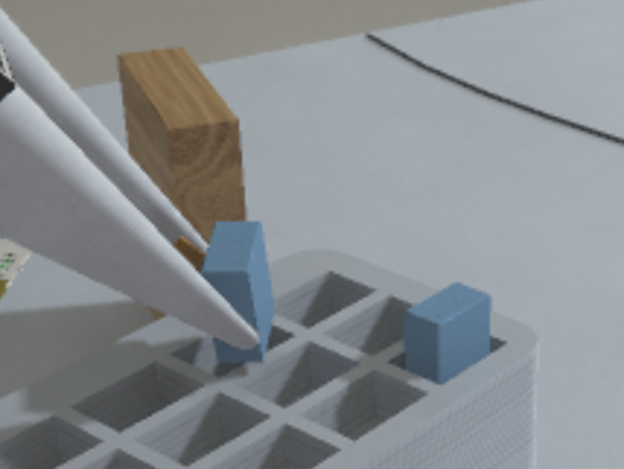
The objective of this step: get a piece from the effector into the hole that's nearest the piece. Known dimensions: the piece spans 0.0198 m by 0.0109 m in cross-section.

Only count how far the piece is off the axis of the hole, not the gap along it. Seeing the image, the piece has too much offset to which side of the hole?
The right
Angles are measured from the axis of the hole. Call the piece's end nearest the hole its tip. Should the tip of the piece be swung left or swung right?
It should be swung left.
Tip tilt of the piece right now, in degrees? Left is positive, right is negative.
-4°
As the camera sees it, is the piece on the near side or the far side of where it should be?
the near side
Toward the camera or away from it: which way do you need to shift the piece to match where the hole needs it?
Away
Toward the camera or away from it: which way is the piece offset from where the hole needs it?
Toward
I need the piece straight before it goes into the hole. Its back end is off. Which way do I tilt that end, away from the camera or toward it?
Away from the camera.
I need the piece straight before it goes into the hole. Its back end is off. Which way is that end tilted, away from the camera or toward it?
Toward the camera.
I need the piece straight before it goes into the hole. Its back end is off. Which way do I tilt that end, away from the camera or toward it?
Away from the camera.
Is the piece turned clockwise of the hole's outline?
No.
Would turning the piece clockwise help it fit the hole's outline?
Yes.
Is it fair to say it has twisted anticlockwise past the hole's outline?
Yes
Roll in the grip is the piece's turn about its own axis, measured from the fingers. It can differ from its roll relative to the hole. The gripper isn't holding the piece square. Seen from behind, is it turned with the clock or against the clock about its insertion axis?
It's turned with the clock.
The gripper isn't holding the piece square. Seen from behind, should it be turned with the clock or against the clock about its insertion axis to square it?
It should be turned against the clock.
